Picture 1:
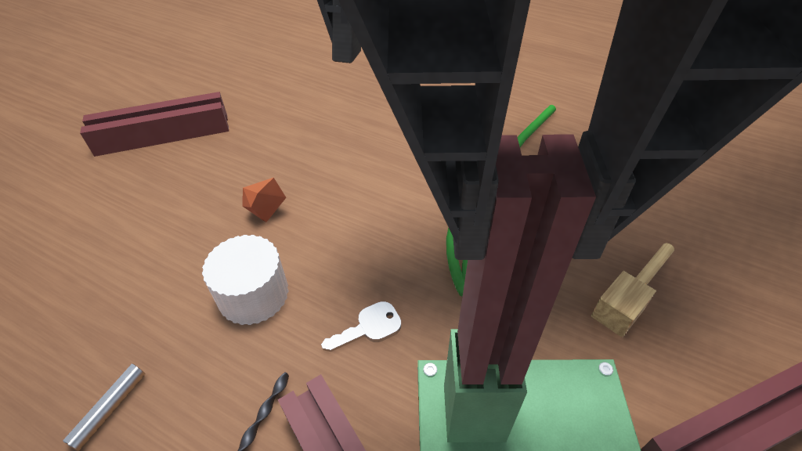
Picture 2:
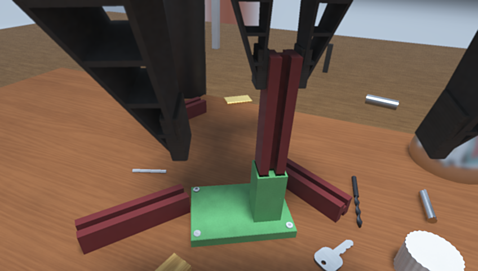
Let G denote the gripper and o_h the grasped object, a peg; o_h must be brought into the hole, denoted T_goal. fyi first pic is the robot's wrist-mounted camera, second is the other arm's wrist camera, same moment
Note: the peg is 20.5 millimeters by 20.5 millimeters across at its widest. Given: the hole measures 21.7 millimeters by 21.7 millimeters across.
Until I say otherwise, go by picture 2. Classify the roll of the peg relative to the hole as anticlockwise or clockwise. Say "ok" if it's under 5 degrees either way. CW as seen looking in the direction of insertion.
ok
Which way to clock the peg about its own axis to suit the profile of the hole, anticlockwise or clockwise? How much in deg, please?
0 degrees
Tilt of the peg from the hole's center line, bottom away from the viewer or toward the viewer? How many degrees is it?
0 degrees
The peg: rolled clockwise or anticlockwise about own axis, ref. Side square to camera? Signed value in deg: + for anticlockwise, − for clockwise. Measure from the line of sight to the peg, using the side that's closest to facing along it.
18
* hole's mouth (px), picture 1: (487, 359)
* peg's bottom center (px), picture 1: (488, 356)
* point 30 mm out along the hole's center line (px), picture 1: (498, 315)
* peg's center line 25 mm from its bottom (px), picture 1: (497, 320)
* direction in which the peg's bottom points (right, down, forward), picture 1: [0.02, 0.67, 0.75]
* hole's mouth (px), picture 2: (269, 168)
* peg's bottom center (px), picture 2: (269, 166)
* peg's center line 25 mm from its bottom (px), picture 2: (272, 140)
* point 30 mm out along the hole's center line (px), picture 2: (273, 137)
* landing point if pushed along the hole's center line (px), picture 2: (269, 168)
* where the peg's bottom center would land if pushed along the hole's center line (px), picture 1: (487, 359)
